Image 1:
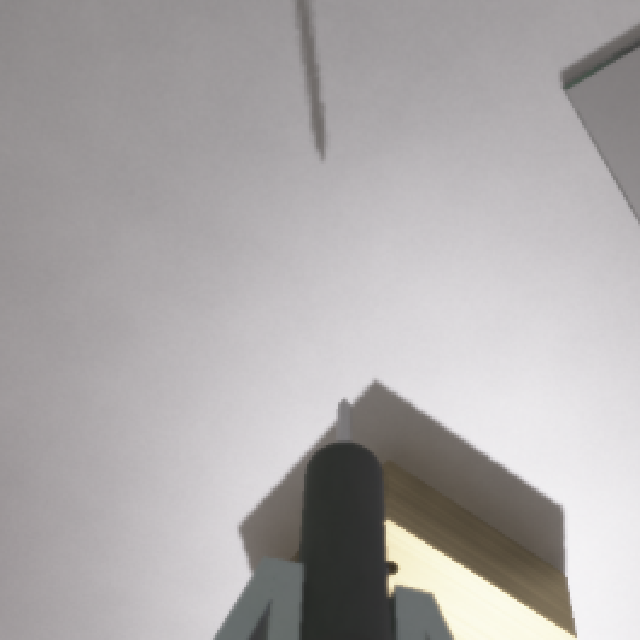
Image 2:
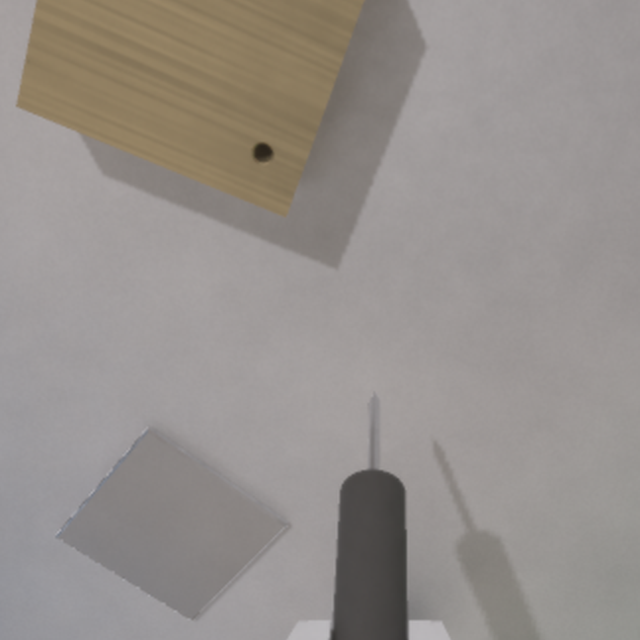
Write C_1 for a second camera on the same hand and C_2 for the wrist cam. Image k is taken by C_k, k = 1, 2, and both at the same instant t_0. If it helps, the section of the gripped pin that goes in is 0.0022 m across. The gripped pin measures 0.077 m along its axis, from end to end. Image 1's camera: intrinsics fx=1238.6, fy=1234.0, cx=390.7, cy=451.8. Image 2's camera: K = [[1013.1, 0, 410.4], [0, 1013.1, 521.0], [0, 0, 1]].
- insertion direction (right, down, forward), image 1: [0.00, -0.57, 0.82]
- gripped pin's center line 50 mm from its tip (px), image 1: (343, 556)

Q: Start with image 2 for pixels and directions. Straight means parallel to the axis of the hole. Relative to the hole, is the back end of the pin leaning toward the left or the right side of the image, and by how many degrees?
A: Toward the right side, 2.9 degrees

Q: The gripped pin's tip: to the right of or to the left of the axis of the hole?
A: right

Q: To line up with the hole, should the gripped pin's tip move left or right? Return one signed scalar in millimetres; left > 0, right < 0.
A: 28

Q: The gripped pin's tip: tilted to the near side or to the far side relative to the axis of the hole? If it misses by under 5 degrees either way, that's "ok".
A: near side

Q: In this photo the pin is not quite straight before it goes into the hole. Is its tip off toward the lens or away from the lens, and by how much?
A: Toward the lens, 8.9°
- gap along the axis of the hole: 10 mm
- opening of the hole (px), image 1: (388, 568)
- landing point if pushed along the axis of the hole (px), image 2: (376, 368)
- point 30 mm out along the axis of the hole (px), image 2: (238, 209)

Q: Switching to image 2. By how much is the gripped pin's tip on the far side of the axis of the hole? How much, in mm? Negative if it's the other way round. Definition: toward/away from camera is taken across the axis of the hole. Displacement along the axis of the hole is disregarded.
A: 35

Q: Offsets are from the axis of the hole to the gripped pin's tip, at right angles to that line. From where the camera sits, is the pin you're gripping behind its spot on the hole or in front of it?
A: Behind
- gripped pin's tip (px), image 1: (344, 398)
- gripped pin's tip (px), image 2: (375, 392)
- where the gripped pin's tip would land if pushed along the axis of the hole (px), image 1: (346, 367)
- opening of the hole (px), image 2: (262, 153)

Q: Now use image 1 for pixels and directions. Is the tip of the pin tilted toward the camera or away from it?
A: away

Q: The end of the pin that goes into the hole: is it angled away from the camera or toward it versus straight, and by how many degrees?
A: Away from the camera, 9.2°

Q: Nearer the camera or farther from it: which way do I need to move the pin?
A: Farther from it.

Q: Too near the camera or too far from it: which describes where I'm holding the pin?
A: Too near the camera.

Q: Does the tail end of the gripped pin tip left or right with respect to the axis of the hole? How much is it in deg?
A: right, 1.5 degrees

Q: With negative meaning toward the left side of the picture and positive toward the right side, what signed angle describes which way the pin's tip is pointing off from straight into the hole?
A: -1.5°
